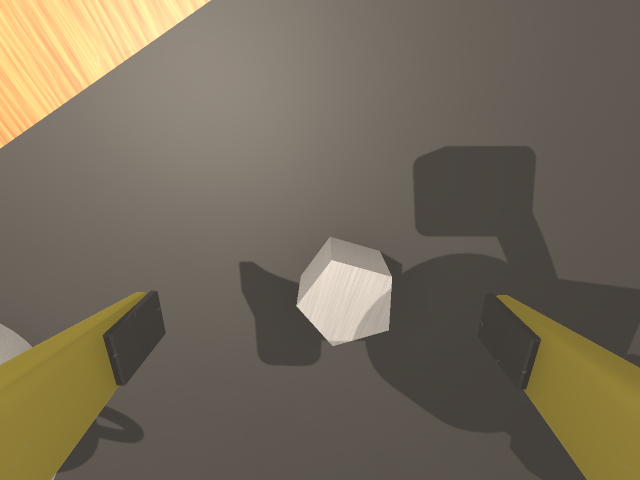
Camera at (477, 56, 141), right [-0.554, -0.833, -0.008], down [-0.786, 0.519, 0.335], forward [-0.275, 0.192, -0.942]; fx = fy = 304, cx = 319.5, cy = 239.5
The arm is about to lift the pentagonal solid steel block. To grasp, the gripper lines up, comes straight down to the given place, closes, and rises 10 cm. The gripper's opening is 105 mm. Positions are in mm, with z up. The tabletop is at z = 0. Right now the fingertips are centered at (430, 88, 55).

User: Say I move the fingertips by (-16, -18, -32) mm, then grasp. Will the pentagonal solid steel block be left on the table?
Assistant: No

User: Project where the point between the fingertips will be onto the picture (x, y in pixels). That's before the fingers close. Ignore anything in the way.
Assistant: (377, 277)

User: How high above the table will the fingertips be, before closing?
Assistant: 23 mm
